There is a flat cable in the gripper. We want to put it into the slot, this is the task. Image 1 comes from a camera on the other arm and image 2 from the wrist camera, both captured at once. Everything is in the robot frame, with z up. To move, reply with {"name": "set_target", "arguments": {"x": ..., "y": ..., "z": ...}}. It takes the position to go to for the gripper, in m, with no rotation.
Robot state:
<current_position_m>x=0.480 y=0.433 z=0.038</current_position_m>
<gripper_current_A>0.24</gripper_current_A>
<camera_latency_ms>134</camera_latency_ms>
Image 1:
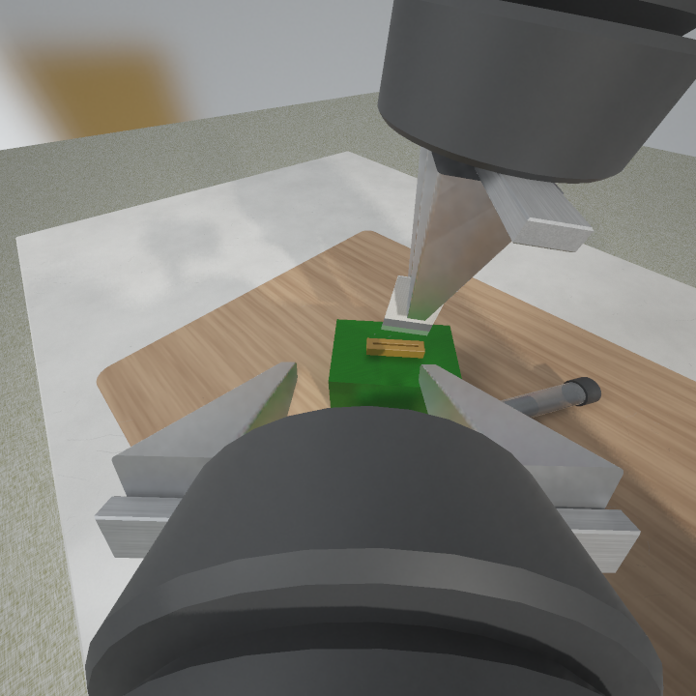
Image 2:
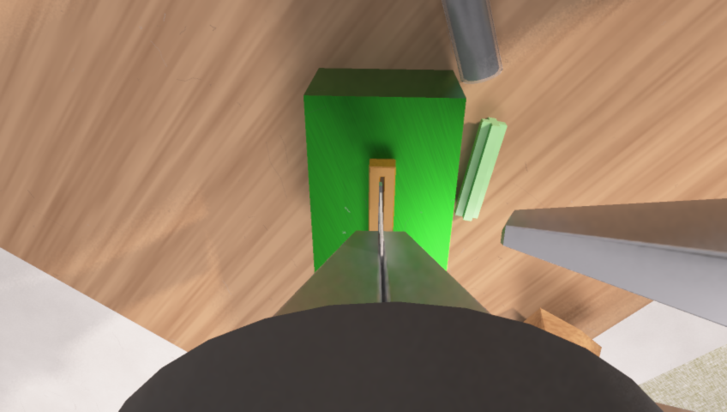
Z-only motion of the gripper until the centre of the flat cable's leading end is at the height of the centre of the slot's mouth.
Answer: {"name": "set_target", "arguments": {"x": 0.480, "y": 0.433, "z": 0.026}}
